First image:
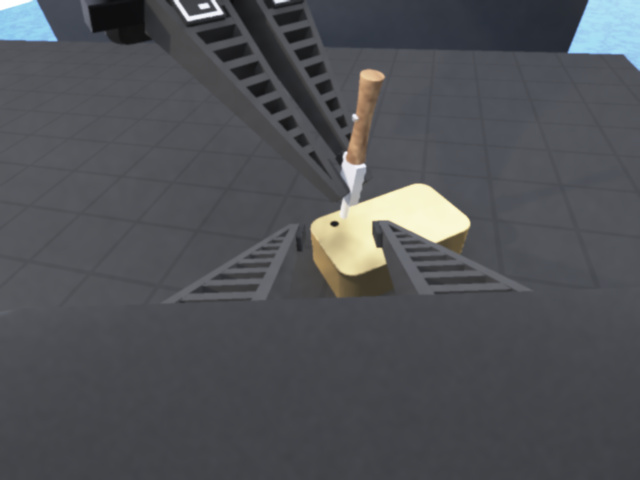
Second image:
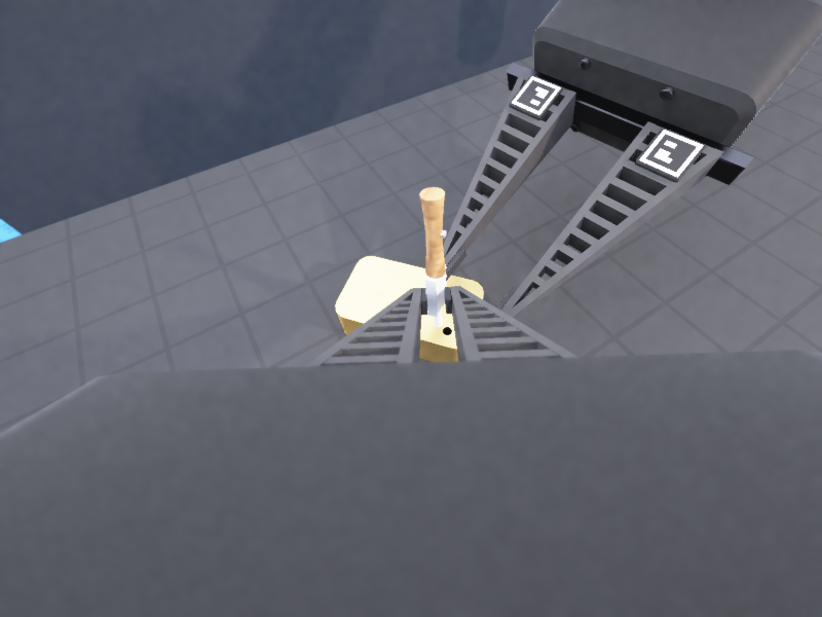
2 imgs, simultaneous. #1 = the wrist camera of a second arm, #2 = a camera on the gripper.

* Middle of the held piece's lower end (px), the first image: [343, 216]
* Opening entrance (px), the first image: [334, 223]
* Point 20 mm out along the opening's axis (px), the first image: [333, 188]
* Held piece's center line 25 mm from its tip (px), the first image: [352, 173]
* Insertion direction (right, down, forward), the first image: [0.05, 0.71, 0.70]
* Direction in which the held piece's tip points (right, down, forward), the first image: [-0.09, 0.65, 0.76]
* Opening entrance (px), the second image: [447, 331]
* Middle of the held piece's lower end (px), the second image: [438, 323]
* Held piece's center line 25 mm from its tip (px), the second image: [436, 284]
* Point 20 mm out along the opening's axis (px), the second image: [449, 307]
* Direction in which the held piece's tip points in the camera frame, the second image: [0.07, 0.67, 0.74]
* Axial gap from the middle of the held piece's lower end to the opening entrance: 3.2 mm
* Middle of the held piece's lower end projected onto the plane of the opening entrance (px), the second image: [437, 327]
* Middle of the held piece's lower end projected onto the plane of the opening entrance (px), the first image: [343, 221]
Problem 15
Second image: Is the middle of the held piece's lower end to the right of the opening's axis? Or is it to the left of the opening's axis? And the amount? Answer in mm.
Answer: 4.4 mm left
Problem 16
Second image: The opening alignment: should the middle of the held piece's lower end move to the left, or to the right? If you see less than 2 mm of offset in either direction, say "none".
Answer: Right
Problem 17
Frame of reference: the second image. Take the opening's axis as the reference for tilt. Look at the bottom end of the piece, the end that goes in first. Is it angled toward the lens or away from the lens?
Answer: toward
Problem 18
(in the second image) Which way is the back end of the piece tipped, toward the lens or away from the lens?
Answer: Away from the lens
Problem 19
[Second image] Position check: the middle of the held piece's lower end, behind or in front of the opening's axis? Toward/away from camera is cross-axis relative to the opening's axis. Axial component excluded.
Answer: Behind
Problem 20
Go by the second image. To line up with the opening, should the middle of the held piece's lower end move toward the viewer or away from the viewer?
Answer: Toward
